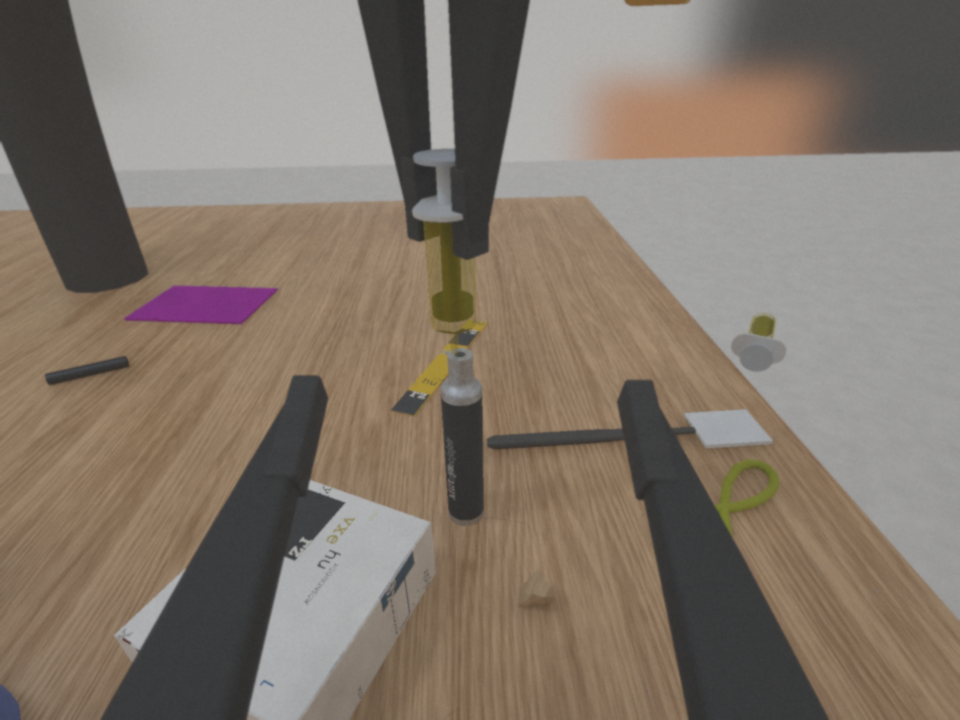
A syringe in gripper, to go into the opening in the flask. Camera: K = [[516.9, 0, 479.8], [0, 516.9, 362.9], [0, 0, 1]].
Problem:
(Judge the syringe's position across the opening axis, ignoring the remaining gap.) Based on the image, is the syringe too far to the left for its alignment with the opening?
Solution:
Yes
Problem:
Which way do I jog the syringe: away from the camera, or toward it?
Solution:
away
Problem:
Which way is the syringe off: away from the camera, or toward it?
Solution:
toward
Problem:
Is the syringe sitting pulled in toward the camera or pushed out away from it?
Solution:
Pulled in toward the camera, 2.2 mm.
